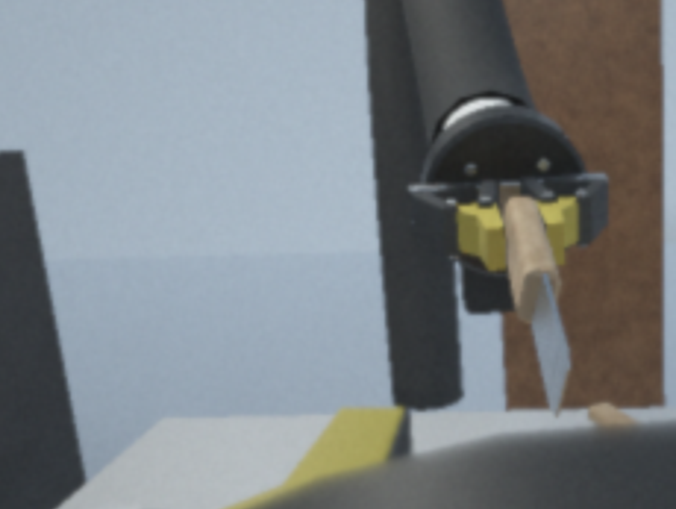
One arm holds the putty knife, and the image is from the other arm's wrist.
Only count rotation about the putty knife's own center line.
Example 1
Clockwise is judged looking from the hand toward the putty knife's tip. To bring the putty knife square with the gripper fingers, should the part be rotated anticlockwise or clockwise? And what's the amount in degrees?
13 degrees clockwise
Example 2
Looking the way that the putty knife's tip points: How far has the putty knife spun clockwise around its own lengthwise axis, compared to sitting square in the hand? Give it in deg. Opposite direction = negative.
-13
